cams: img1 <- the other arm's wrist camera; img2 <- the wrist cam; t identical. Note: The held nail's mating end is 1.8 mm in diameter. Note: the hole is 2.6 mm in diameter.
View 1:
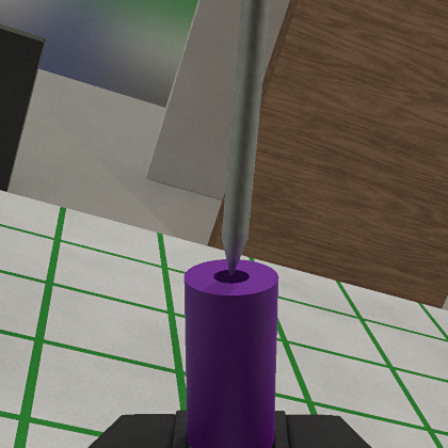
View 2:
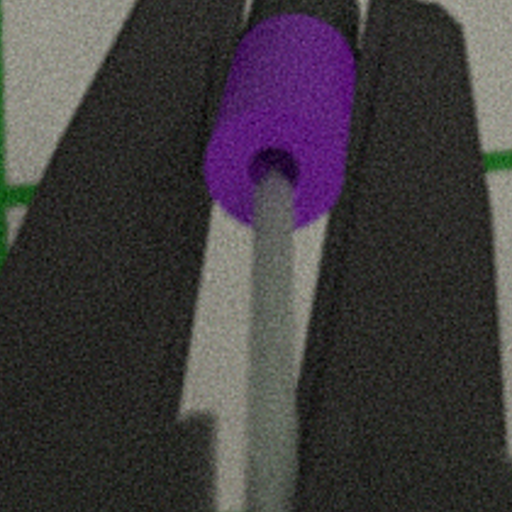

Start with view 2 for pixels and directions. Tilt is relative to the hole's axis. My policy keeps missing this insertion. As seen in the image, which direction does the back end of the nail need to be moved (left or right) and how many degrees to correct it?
Left, 4 degrees
